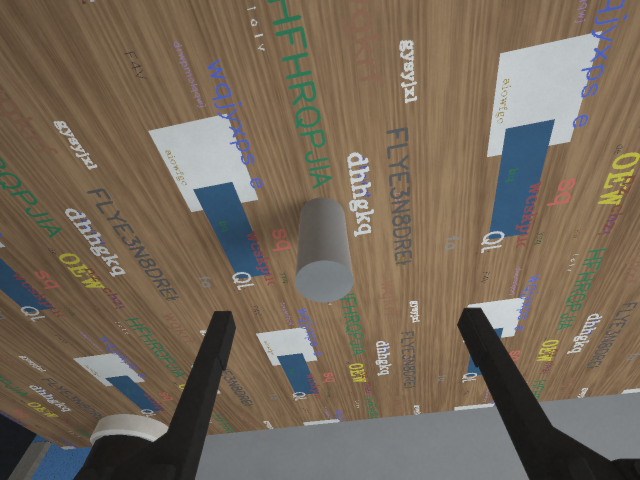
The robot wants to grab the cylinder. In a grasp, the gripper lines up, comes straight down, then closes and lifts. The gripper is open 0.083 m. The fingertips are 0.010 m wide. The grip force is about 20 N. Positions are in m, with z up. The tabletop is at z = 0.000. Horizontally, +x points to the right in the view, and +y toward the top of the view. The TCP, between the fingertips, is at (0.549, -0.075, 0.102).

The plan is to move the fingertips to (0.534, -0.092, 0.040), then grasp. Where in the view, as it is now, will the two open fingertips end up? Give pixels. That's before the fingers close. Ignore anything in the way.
(234, 250) and (383, 248)

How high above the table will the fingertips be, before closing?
0.040 m

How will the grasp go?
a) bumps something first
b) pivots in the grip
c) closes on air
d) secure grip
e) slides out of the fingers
d

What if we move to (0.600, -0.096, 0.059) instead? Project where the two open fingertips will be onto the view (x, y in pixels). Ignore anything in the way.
(356, 278) and (515, 276)

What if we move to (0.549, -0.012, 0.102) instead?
(191, 156) and (528, 152)

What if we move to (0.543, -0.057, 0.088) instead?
(218, 258) and (444, 255)

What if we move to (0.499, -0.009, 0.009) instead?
(145, 73) and (320, 71)
